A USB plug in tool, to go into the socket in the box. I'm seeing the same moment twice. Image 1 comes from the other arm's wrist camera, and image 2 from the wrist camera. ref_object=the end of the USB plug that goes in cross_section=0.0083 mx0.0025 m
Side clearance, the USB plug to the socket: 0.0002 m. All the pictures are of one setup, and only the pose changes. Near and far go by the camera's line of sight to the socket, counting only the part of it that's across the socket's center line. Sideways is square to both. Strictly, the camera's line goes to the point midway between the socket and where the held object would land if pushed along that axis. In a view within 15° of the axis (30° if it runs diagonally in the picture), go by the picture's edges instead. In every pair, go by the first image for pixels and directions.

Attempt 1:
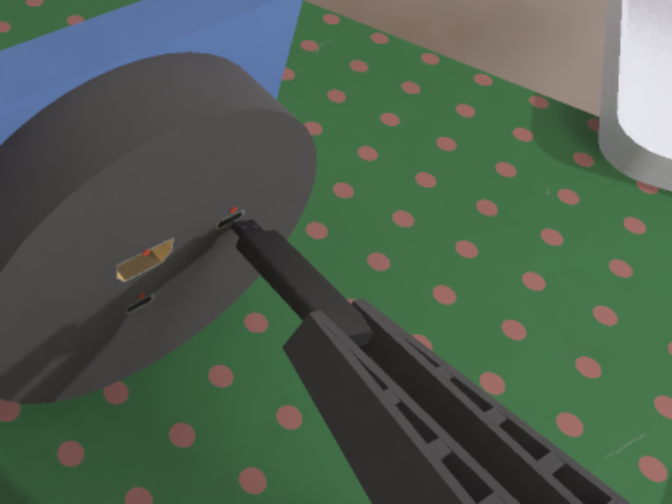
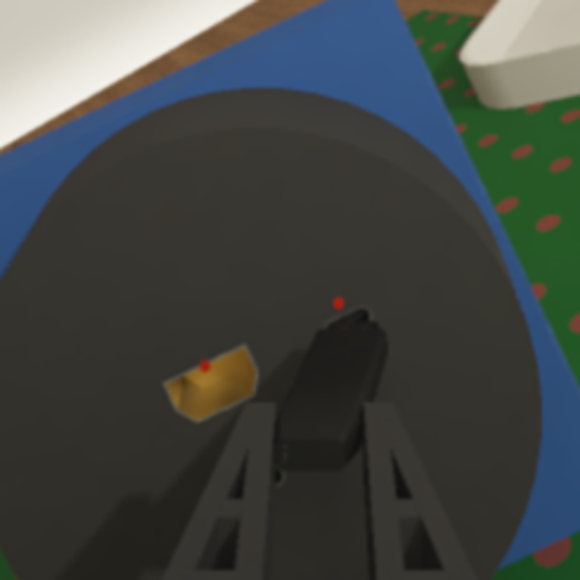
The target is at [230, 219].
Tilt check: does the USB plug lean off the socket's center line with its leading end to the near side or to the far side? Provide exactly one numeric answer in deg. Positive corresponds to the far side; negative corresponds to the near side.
13
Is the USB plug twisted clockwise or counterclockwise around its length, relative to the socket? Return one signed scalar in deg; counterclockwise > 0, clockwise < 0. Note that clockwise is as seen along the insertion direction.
-20
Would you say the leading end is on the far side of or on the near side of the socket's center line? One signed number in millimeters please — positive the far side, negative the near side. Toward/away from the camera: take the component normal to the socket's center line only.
1.1

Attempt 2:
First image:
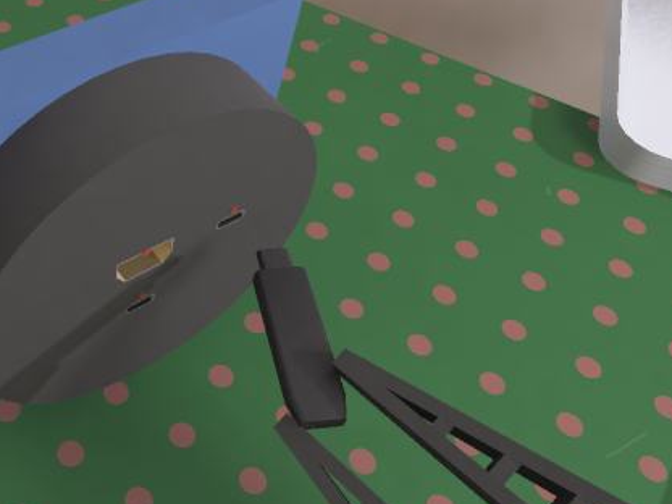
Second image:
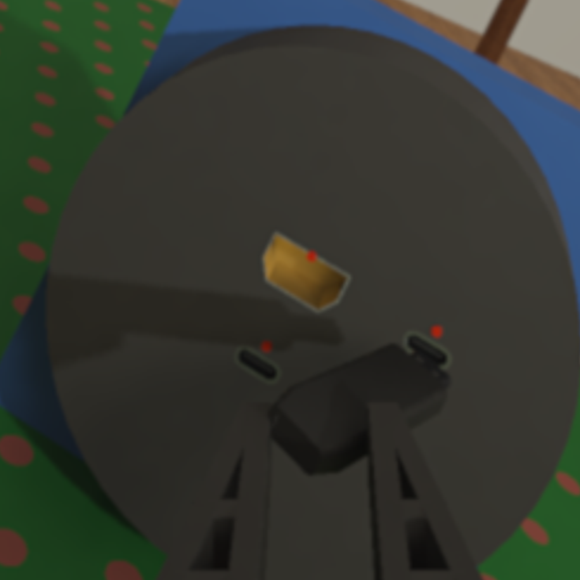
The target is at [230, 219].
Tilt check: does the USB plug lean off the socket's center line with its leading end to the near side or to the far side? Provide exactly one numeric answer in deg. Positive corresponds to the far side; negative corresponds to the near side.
14
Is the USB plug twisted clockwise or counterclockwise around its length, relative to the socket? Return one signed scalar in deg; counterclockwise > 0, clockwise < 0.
1
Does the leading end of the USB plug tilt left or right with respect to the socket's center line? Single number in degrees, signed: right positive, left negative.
22
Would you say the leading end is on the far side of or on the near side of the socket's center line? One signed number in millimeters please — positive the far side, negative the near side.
-4.5

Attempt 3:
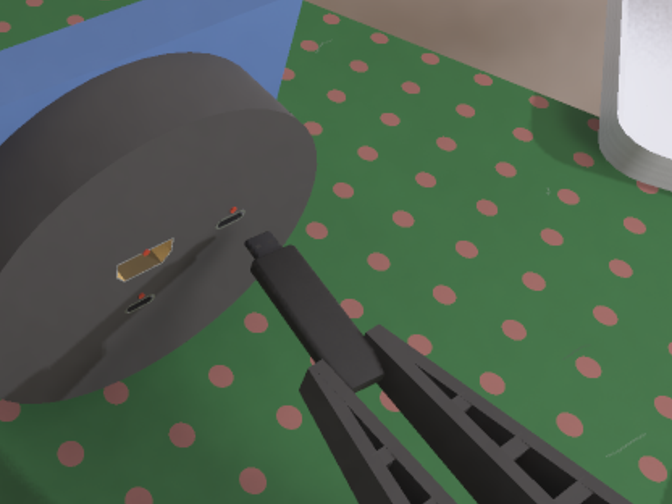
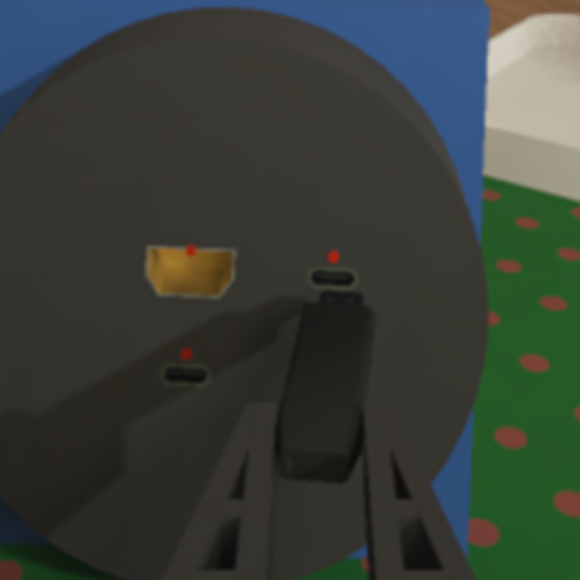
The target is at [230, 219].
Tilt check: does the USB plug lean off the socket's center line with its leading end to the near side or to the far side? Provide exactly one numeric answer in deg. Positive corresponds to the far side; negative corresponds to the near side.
3
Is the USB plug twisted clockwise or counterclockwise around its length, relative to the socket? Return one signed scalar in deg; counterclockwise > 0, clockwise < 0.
2
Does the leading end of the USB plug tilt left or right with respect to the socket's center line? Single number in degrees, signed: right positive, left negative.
5
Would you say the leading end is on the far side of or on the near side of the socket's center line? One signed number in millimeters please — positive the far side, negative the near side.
-0.1

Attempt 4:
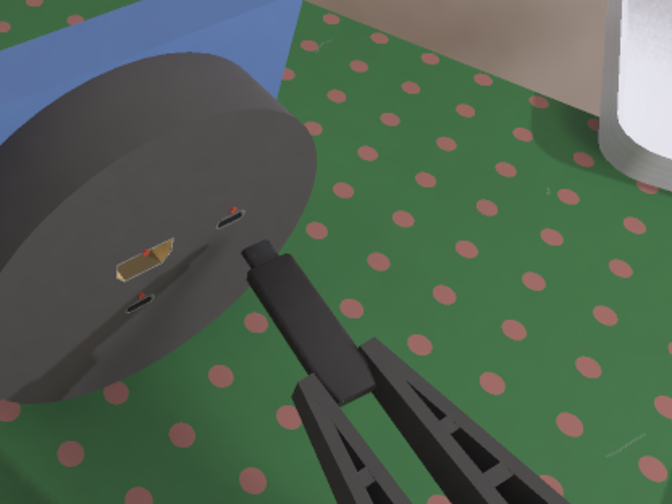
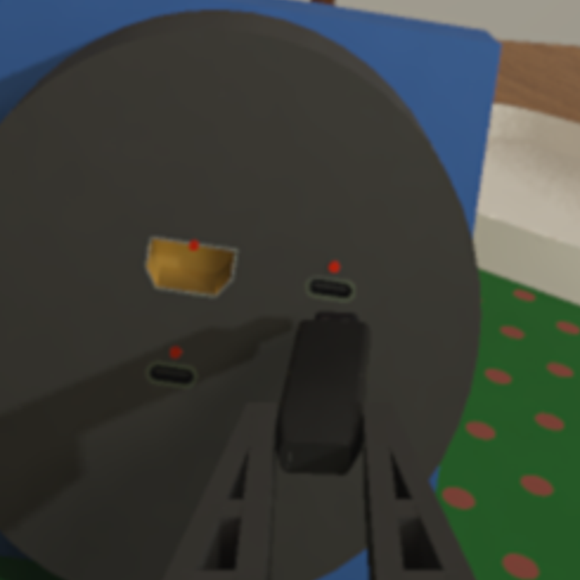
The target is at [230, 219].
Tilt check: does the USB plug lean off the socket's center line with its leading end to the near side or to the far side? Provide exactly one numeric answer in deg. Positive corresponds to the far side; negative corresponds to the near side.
5
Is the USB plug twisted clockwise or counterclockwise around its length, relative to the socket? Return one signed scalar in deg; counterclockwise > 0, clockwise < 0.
10
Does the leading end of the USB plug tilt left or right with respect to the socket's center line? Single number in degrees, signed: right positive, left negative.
7
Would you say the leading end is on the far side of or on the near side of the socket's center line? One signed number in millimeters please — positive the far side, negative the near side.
1.3

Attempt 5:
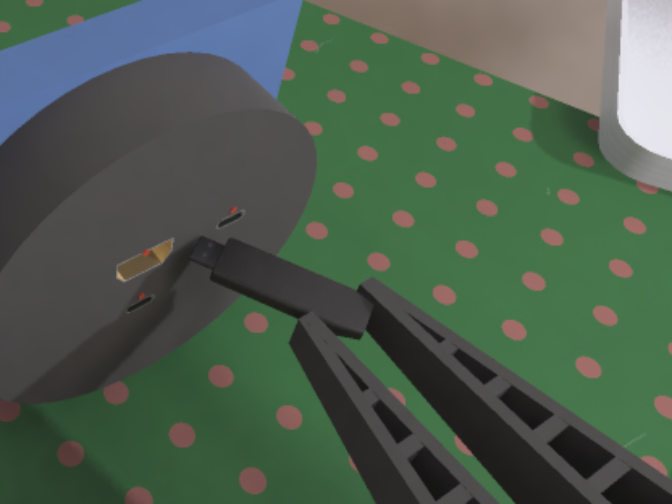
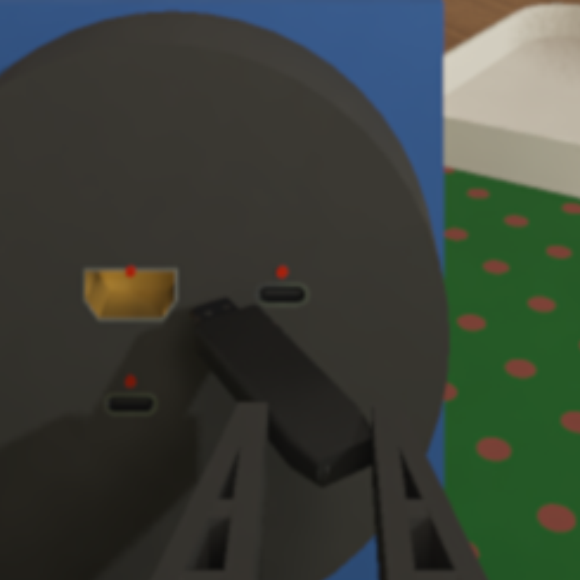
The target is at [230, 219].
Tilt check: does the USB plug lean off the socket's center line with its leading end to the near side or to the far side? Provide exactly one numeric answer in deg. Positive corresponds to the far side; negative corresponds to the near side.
-18
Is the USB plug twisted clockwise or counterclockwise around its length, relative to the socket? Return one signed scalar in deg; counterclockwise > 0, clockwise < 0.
1
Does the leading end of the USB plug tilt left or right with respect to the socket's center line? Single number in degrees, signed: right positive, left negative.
-26

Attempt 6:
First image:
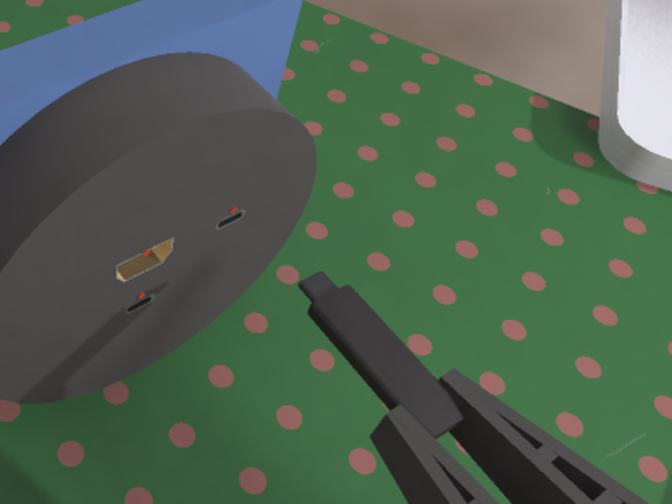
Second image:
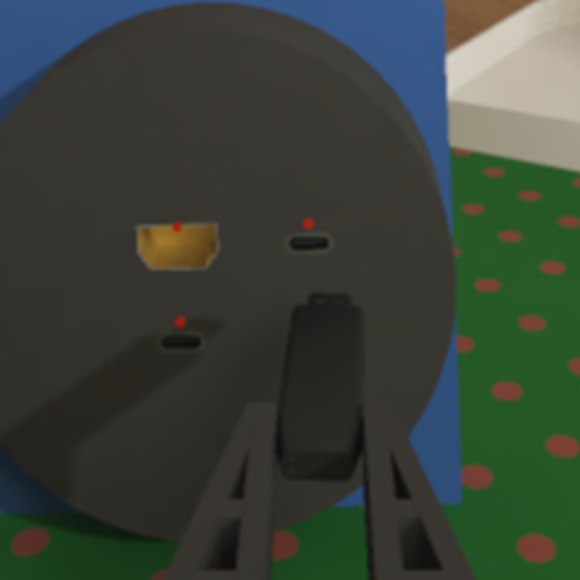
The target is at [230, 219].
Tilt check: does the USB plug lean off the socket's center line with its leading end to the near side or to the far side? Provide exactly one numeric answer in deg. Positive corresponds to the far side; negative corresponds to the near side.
1
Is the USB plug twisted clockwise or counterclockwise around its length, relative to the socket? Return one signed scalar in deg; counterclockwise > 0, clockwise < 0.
-2
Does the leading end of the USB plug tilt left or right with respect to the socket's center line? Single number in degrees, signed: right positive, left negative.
1
